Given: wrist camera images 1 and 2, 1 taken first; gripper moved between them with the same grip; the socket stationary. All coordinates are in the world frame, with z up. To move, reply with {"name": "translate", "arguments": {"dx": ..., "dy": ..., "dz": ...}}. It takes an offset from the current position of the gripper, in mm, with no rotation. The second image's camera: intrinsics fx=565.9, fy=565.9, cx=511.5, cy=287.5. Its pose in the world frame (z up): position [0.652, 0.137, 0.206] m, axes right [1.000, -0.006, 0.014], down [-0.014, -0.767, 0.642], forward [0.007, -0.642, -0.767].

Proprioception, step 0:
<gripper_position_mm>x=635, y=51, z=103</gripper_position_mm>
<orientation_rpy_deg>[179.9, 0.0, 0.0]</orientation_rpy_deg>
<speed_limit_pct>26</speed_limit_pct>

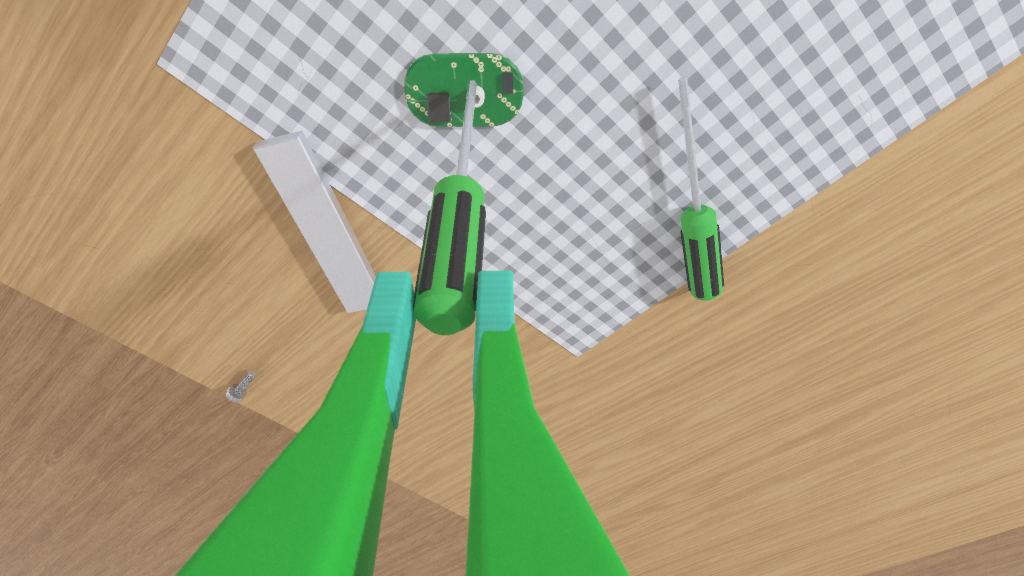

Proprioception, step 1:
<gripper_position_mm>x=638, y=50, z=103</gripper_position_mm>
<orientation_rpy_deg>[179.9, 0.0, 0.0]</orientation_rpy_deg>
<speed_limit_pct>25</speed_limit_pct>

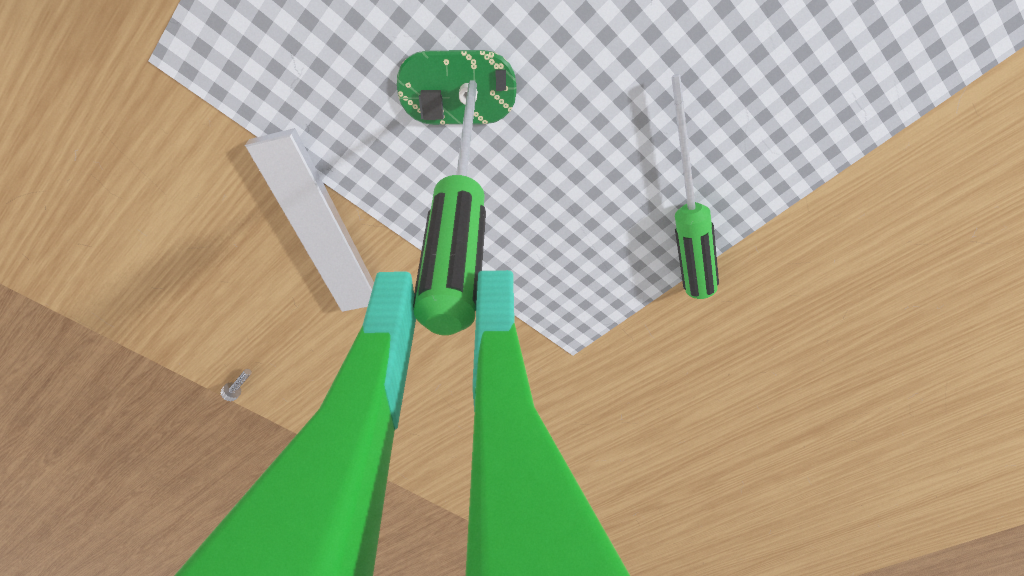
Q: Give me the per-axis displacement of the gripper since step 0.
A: x=3, y=-1, z=0

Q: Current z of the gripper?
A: 103

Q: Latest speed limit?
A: 25%

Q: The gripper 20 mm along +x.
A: {"name": "translate", "arguments": {"dx": 20, "dy": 0, "dz": 0}}
